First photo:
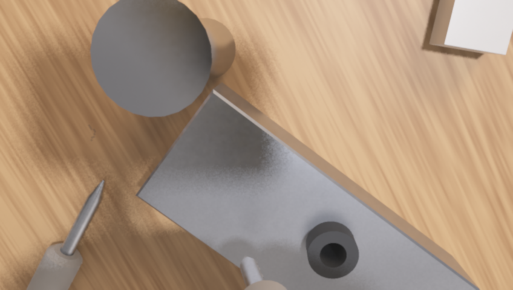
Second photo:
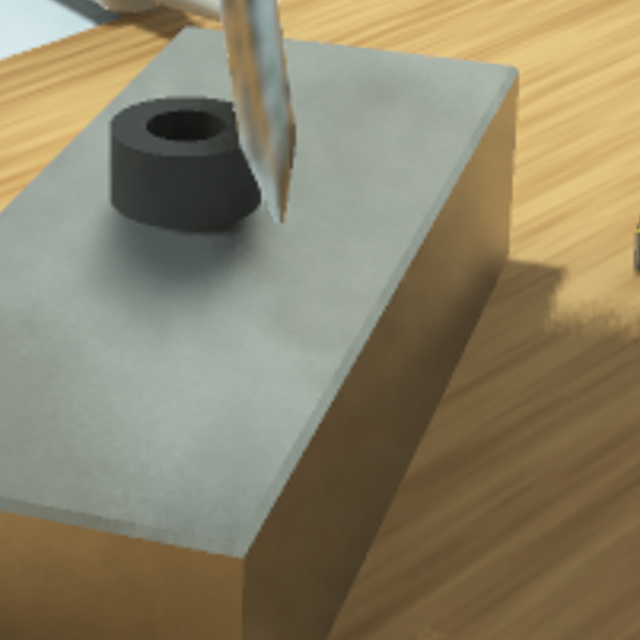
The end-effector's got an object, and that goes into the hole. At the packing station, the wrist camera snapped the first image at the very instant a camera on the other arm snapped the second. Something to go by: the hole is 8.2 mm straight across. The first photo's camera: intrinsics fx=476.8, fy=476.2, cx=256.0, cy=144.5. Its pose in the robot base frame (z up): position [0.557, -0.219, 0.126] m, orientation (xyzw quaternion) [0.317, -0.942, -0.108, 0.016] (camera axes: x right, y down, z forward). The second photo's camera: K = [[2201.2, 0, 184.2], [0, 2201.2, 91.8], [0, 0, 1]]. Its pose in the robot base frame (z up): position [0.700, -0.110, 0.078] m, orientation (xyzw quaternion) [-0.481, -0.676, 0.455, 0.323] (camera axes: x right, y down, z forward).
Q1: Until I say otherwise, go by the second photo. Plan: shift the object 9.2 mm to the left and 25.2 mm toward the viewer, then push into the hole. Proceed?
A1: Not yet. That move goes the wrong way. Tilt the object's back end 9 deg to the right and 9 deg toward the viewer, pivoting on its tip. Shift the object 9.2 mm to the left and 25.2 mm away from the viewer. Then push it straight in.
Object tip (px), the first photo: [245, 256]
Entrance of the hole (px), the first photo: [333, 255]
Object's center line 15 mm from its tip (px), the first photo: [252, 276]
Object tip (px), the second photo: [280, 222]
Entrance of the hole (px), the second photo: [185, 125]
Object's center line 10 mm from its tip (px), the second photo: [265, 117]
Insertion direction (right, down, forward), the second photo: [0.00, 0.93, 0.38]
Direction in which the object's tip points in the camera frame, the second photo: [0.15, 0.96, 0.22]
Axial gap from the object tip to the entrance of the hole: 1.2 mm
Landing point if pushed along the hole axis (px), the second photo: [279, 233]
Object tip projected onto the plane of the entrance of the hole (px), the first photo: [245, 255]
